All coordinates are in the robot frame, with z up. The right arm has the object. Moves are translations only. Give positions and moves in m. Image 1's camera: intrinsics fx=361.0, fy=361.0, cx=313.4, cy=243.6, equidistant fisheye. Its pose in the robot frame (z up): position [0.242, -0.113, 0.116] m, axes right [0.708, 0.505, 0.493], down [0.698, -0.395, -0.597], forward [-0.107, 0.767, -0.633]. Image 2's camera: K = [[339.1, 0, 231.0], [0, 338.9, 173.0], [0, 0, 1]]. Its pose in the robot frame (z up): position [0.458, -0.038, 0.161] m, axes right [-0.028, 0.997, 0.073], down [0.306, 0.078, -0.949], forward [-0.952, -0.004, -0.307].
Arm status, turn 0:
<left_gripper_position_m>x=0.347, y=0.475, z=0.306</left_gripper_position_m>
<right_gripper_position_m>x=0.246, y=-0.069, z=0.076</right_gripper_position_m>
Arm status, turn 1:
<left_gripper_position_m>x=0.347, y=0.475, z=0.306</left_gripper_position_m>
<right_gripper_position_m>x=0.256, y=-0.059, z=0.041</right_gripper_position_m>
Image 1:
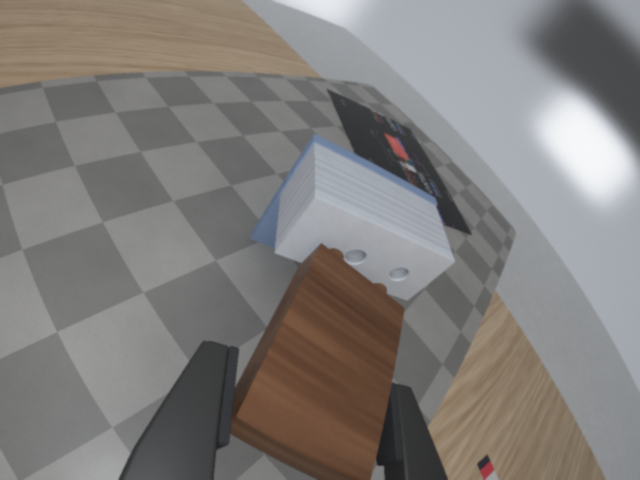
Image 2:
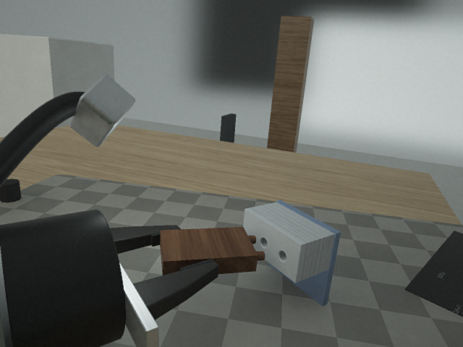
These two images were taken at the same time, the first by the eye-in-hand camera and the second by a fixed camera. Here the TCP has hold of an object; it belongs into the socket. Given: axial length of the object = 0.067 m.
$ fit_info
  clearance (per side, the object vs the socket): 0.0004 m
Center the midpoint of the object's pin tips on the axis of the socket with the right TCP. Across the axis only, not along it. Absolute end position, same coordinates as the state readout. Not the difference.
x=0.263, y=-0.054, z=0.043
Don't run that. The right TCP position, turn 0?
x=0.246, y=-0.069, z=0.076
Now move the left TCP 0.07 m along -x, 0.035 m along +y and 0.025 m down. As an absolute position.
x=0.277, y=0.510, z=0.281
